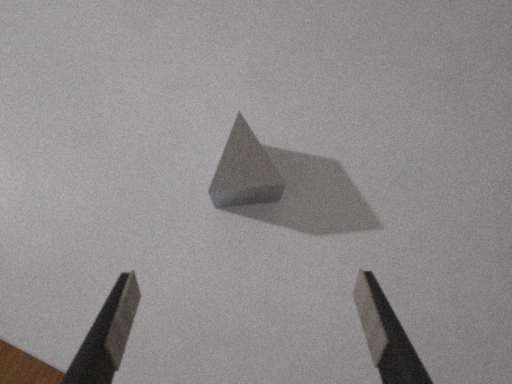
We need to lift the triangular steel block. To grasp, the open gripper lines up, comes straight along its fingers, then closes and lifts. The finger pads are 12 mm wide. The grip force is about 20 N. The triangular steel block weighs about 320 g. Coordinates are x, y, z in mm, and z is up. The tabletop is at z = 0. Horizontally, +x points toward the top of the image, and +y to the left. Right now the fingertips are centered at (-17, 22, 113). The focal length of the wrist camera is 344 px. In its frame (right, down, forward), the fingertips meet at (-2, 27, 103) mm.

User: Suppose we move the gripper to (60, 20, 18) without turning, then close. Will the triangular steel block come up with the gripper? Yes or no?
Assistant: Yes

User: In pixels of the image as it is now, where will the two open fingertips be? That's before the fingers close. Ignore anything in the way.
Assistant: (199, 154) and (303, 154)

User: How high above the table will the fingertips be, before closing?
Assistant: 18 mm

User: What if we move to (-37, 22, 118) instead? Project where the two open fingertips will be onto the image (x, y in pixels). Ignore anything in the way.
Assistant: (124, 362) and (367, 359)

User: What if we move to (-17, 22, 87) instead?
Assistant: (159, 282) and (334, 281)

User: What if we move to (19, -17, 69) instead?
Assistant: (261, 200) and (404, 199)

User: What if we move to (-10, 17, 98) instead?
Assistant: (166, 263) and (355, 262)

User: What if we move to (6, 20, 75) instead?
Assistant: (173, 227) and (328, 226)

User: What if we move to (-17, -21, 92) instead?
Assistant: (275, 282) and (454, 281)

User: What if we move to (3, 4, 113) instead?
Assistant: (199, 216) and (405, 215)
